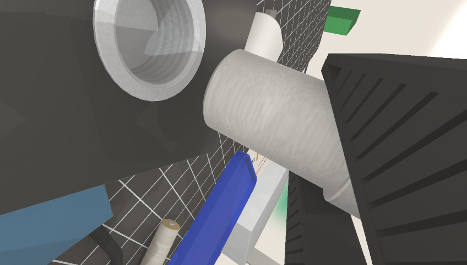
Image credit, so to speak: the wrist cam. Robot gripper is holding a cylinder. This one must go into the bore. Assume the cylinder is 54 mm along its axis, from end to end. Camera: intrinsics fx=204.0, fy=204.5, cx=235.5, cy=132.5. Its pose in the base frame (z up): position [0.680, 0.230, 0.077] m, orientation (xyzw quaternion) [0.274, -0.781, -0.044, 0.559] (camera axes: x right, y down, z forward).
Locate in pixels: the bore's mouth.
(165, 38)
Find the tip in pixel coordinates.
(225, 89)
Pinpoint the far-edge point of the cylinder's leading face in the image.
(238, 91)
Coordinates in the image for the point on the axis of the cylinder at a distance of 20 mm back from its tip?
(279, 114)
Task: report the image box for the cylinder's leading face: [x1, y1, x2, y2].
[202, 52, 244, 122]
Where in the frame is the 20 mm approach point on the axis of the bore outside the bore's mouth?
(218, 53)
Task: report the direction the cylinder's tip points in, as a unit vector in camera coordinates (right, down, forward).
[-0.85, -0.45, 0.29]
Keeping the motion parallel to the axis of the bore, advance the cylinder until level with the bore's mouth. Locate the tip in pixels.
(183, 74)
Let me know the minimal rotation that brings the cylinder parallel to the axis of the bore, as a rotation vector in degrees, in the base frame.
[2, 6, 0]
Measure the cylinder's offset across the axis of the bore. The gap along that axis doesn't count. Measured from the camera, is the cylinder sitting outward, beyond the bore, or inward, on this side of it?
Outward
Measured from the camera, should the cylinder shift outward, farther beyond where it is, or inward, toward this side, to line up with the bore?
Inward
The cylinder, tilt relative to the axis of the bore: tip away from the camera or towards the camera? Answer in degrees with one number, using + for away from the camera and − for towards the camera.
-4.0
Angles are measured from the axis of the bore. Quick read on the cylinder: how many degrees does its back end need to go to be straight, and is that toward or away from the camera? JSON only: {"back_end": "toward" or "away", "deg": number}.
{"back_end": "toward", "deg": 4.0}
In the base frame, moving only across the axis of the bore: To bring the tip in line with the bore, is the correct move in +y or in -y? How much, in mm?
2.2 mm -y
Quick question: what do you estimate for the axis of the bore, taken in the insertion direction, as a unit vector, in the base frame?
[0.00, 0.00, -1.00]
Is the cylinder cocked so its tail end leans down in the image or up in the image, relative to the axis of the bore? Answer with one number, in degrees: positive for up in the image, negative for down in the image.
-5.0
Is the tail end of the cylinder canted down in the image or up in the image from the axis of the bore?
Down
